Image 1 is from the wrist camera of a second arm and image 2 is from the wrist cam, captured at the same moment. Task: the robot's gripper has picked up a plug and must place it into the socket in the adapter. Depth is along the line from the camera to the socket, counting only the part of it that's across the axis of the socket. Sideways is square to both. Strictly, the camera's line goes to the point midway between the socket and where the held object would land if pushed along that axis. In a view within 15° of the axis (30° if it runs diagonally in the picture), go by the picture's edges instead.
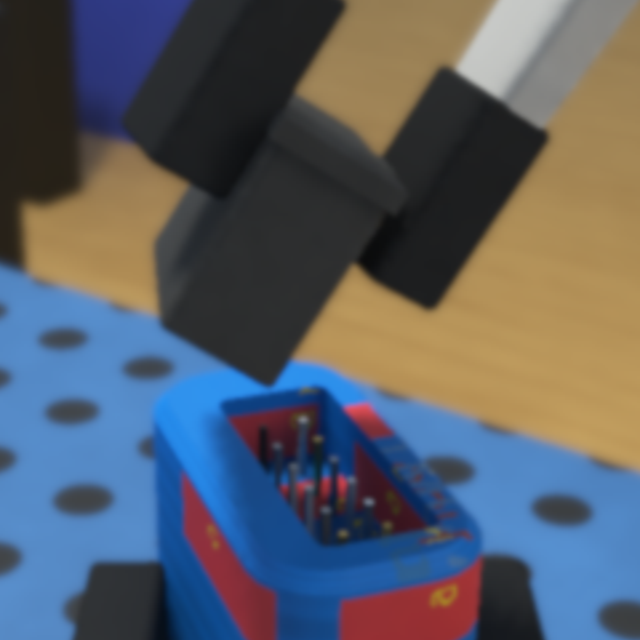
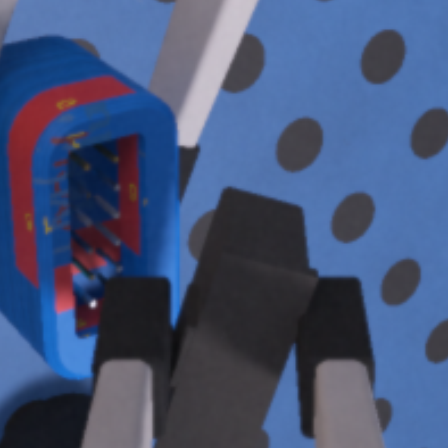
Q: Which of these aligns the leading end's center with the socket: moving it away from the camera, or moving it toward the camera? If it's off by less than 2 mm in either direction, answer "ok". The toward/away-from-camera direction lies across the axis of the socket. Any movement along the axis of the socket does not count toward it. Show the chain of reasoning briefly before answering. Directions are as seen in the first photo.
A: The first photo: leading end at (206, 311), socket at (322, 458)
The second photo: leading end at (232, 287), socket at (109, 238)
Let g be the gap along the axis, d the offset away from the first photo's camera, and s the offset to the right in the first photo
s ≈ -10.5 mm
In the first photo it looks 12.7 mm out along the axis: 0.87 g + 0.49 d + 0.02 s = 12.7
In the second photo it looks -5.6 mm across the axis (down is positive): 0.86 d + 0.51 s = -5.6
Solving: g = 15.0 mm, d = -0.3 mm
=> ok

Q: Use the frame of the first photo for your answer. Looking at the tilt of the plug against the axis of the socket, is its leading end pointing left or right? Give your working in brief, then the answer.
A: Leading end at (206, 311)
10 mm back along its center line: (266, 216)
If it were straight, that would be at (205, 204)
The difference has a component of 61.0 px right
At about 11.59 px/mm, that's 61.0 / 11.59 = 5.3 mm
Its rear end leans asin(5.3 / 10) = 32° that way, so its leading end points left
=> Left

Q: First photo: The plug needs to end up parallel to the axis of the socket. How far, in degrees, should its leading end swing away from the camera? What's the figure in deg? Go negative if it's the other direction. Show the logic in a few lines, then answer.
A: If it were straight, the plug would be seen about 66° from end-on
It's seen about 78° from end-on
Its rear end leans 78 - 66 = 12° away from the camera, so its leading end points toward the camera
=> 12

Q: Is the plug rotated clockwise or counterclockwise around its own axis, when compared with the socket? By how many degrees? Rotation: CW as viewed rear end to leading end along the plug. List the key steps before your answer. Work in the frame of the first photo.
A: Across its leading end, its midline runs from (153, 281) to (258, 341)
Matched to the socket, that would run from (156, 287) to (255, 335)
So it's rolled about 17° clockwise
=> Clockwise, 17°

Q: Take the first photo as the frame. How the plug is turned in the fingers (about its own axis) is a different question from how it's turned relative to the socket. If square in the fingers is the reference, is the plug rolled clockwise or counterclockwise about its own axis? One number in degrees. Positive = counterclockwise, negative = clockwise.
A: -17
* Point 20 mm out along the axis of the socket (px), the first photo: (326, 258)
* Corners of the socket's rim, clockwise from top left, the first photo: (215, 401), (323, 384), (445, 525), (320, 549)
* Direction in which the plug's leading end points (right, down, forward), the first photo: [-0.53, 0.82, 0.21]
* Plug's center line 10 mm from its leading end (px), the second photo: (232, 328)
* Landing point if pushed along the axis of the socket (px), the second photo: (173, 240)
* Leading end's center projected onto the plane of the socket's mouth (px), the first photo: (208, 459)

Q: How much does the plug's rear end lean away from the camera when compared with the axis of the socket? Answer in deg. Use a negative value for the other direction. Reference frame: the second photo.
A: -24

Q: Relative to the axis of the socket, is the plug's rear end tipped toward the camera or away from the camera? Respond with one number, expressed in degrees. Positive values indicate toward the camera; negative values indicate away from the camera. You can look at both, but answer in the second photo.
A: 24
